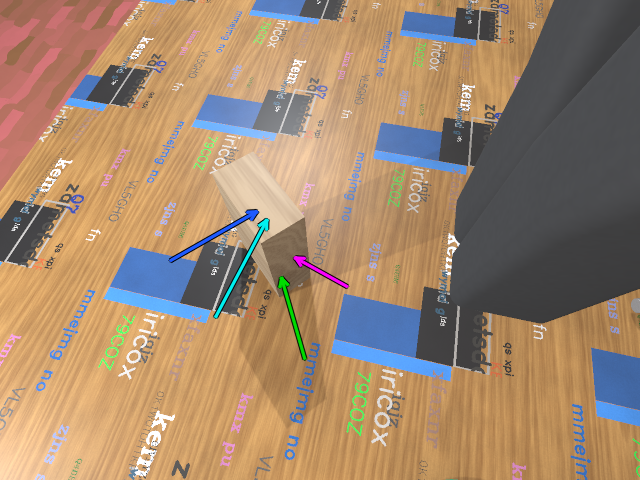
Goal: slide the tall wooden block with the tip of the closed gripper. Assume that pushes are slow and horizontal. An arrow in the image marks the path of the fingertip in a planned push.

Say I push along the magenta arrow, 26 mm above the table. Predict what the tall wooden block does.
It slides along with almost no turn.

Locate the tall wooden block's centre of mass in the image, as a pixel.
(267, 232)
